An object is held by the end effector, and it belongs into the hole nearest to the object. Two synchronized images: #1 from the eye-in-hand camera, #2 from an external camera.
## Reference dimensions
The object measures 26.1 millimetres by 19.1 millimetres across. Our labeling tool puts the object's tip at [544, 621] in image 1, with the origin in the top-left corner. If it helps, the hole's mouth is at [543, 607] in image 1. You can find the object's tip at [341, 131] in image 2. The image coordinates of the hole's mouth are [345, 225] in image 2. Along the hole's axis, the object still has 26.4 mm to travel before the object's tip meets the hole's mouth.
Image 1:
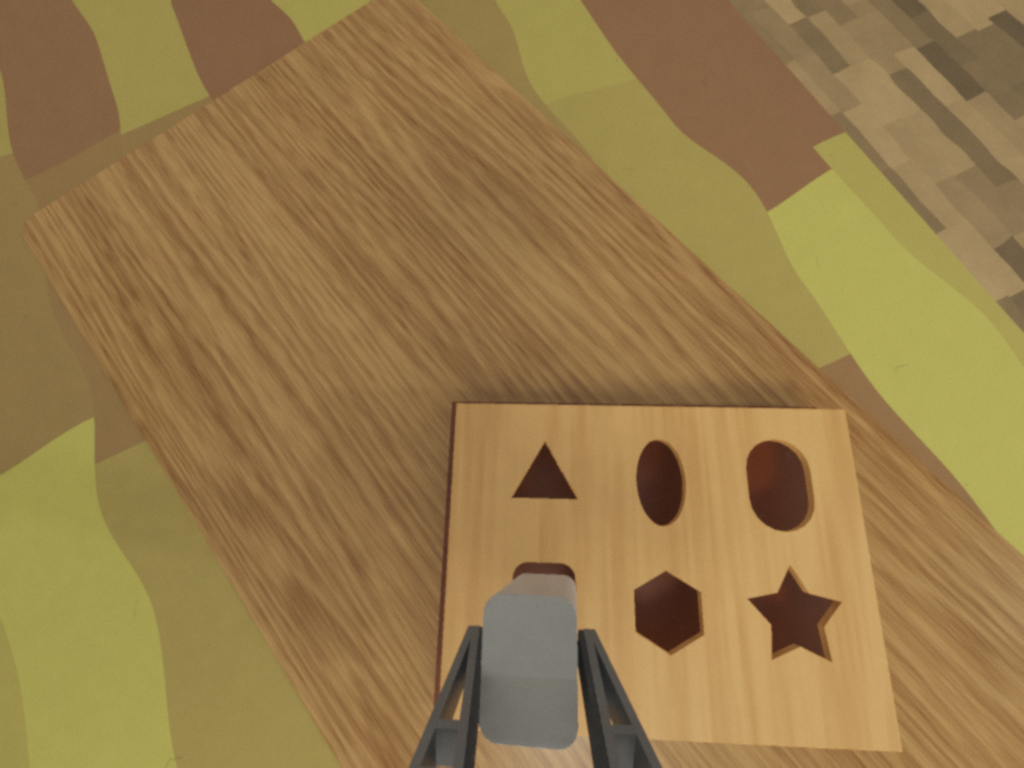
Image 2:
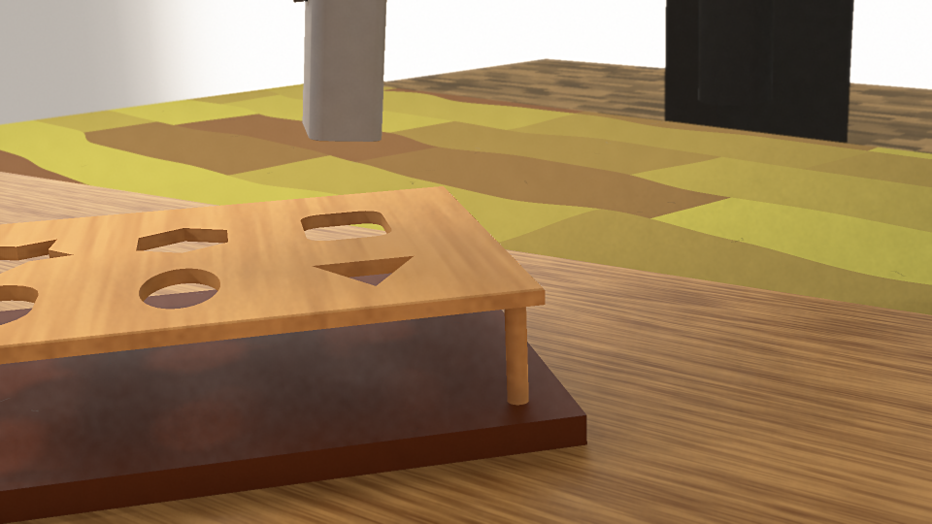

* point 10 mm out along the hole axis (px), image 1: [544, 614]
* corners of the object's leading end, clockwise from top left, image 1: [514, 572], [576, 575], [577, 673], [511, 668]
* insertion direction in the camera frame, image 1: [0.04, 0.26, 0.97]
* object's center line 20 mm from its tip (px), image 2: [343, 56]
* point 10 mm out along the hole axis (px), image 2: [342, 189]
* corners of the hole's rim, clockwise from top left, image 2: [298, 216], [378, 209], [395, 234], [308, 242]
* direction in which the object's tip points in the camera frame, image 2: [-0.06, 0.95, 0.31]
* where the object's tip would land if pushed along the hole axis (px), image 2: [348, 226]
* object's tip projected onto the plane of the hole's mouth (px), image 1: [542, 602]

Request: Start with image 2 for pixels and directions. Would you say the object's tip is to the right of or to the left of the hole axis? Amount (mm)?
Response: 0.7 mm right

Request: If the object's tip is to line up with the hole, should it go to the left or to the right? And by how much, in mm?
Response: 0.7 mm left

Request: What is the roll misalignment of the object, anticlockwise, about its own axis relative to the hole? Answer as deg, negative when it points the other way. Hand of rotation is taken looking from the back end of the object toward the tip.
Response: 0

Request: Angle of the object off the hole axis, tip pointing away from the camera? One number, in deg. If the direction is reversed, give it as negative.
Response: 3

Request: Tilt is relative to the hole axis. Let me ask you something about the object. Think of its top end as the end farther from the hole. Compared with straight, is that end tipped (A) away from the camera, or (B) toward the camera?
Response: B

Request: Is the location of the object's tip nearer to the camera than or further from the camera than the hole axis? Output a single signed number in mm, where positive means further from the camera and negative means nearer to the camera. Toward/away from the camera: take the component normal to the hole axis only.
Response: -1.5

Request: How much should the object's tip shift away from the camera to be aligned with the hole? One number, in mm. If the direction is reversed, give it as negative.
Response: 1.5

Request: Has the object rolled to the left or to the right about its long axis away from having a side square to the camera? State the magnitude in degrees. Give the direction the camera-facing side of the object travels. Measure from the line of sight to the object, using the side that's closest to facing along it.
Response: 7° right

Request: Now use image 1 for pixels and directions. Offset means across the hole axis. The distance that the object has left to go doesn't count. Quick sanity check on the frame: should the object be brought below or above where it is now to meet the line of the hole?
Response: Below

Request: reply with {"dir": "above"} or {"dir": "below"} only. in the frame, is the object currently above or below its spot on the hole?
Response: {"dir": "above"}

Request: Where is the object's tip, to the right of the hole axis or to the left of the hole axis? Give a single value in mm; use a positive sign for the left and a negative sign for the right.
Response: 0.5

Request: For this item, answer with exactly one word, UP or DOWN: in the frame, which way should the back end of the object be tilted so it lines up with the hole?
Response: DOWN
